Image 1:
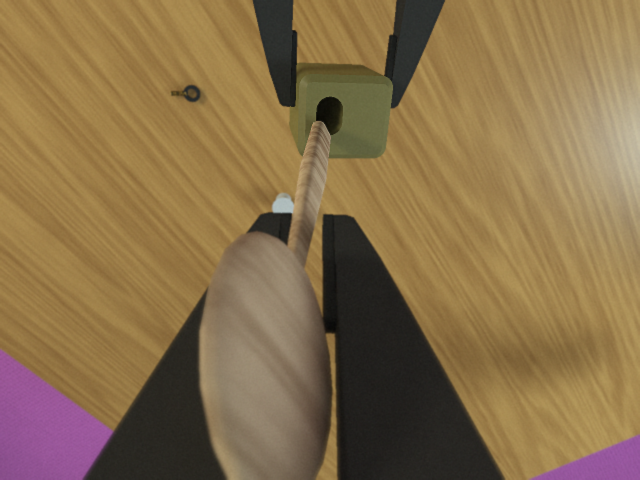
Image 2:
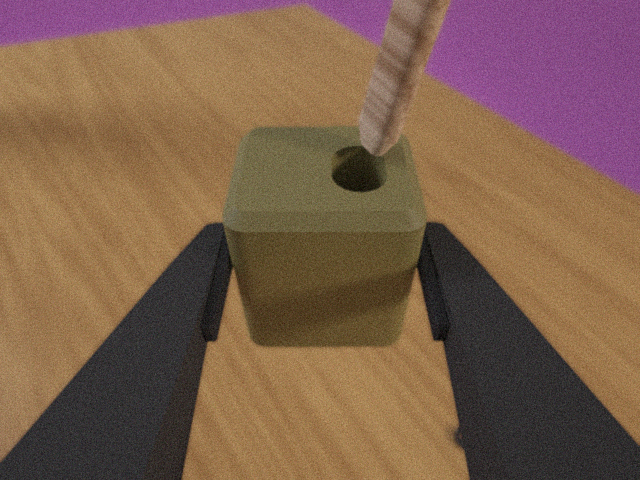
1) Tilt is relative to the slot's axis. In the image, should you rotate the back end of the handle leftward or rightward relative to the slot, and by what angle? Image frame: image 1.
Rightward, 11.6°

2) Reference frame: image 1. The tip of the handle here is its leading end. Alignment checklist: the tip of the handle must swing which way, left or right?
left

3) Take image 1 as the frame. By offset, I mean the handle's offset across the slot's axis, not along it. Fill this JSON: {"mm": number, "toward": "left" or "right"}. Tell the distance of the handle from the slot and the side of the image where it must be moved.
{"mm": 3, "toward": "right"}

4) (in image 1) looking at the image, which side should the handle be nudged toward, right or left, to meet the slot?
right

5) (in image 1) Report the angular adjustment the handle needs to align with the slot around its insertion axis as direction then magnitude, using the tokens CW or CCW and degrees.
CW 30.7

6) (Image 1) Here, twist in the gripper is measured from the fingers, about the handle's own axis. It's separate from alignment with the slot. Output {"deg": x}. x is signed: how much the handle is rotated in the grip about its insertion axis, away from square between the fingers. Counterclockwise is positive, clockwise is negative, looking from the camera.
{"deg": 30.5}

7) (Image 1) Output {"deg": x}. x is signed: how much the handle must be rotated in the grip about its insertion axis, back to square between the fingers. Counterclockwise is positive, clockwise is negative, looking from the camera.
{"deg": -30.5}

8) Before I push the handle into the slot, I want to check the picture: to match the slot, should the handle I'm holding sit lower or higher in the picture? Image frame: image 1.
higher

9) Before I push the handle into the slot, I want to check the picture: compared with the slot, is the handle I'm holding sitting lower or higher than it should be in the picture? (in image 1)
lower
